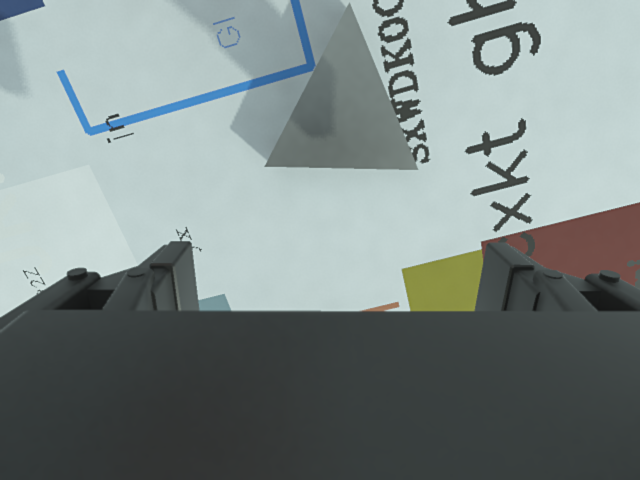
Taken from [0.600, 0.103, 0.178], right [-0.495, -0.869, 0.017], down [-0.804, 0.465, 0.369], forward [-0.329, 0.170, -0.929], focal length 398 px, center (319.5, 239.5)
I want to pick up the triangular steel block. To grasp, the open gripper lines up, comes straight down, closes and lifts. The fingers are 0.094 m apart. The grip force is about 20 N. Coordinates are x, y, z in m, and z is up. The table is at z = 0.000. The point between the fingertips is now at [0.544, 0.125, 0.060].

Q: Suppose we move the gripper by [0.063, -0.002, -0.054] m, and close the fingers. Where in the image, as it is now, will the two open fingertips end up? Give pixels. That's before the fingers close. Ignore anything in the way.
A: [142, 92] and [376, 95]

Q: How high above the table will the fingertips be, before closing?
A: 0.006 m

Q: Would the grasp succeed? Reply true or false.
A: false
